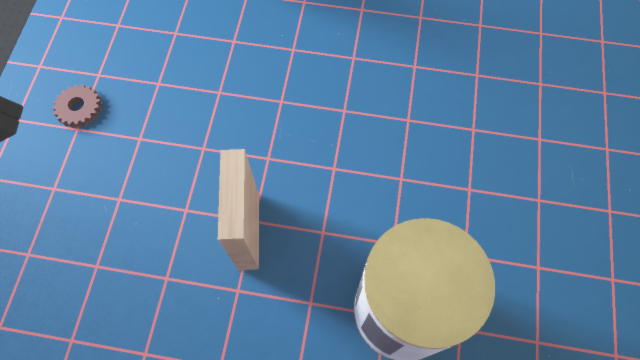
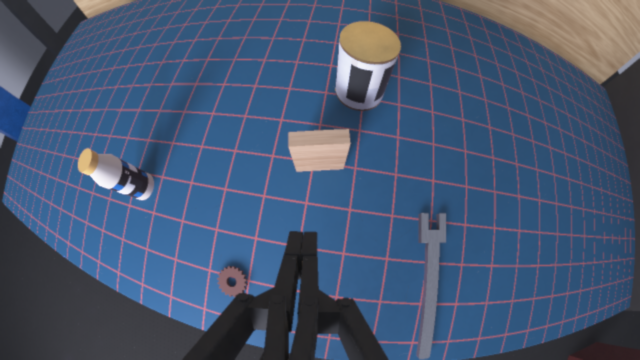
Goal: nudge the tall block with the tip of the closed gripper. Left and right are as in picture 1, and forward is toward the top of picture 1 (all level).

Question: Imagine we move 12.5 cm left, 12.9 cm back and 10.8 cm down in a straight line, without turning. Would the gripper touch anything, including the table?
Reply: No.
